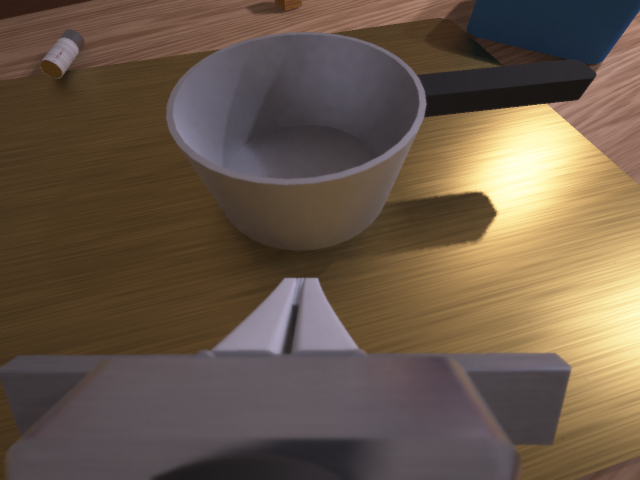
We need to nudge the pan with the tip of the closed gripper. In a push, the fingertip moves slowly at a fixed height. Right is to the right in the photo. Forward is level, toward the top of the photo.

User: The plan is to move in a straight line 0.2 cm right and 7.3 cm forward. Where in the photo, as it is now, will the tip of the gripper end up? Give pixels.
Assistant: [308, 170]

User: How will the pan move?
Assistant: It slides along with almost no turn.
